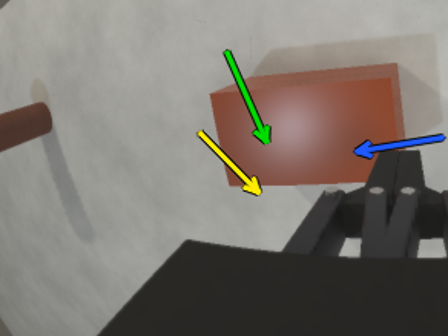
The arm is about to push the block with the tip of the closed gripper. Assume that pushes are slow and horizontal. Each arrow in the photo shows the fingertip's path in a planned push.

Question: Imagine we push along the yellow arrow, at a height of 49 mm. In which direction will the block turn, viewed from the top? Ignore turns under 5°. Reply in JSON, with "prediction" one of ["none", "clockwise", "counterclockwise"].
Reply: {"prediction": "counterclockwise"}
